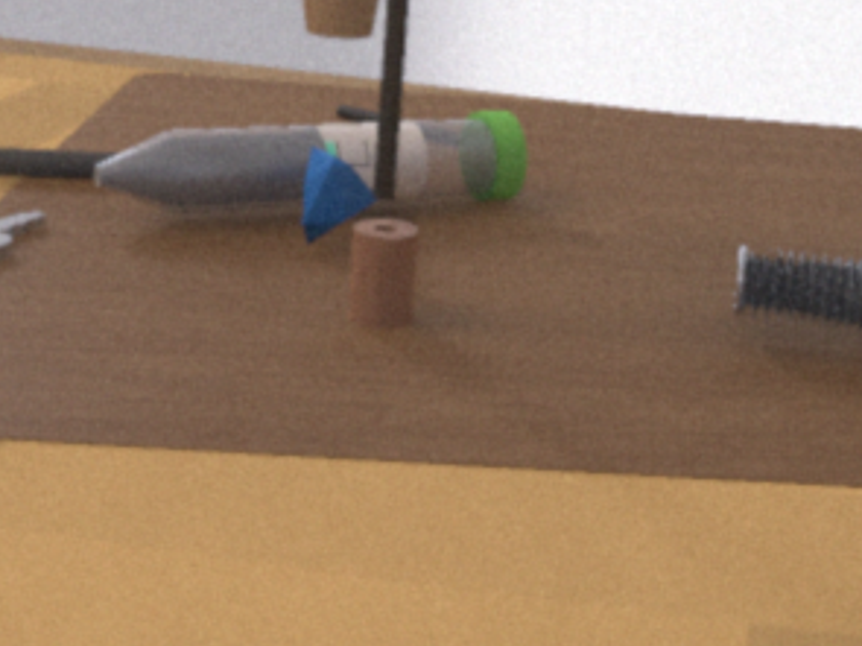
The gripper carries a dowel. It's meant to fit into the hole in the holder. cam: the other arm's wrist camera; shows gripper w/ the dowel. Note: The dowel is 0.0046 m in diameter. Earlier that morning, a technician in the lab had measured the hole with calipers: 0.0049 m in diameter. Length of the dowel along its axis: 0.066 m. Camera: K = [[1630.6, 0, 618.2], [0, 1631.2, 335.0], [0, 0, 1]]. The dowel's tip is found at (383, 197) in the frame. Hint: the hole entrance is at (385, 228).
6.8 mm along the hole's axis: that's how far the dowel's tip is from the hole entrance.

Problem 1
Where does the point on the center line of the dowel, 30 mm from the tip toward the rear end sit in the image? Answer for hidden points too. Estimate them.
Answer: (394, 51)
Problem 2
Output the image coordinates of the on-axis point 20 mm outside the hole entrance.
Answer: (390, 133)
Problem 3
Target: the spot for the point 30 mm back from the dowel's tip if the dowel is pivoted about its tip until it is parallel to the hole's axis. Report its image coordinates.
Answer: (390, 51)
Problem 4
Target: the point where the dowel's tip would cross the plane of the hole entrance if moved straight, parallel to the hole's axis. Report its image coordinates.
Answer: (381, 228)
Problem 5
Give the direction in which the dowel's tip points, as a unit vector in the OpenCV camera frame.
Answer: [-0.12, 0.94, 0.33]
